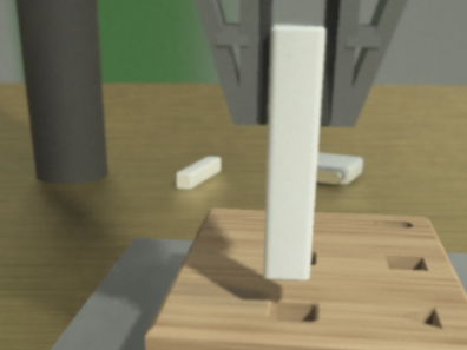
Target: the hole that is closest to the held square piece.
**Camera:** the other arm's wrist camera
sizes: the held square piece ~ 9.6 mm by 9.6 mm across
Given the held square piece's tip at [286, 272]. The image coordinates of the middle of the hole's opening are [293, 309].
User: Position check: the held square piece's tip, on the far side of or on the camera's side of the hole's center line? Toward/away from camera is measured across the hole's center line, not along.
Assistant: far side
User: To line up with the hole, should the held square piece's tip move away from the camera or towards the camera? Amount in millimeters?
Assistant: 1.8 mm towards
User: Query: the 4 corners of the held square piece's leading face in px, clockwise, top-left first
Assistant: [266, 264], [306, 265], [307, 281], [265, 279]
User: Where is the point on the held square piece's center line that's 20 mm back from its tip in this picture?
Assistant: [290, 179]
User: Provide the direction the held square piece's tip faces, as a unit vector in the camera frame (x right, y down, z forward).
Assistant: [-0.01, 0.90, 0.43]
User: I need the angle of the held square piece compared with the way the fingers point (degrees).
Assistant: 0
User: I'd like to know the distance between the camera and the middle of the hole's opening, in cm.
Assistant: 14.2 cm
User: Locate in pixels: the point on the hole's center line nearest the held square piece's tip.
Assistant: [294, 276]
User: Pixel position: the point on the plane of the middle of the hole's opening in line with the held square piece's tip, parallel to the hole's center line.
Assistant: [284, 305]
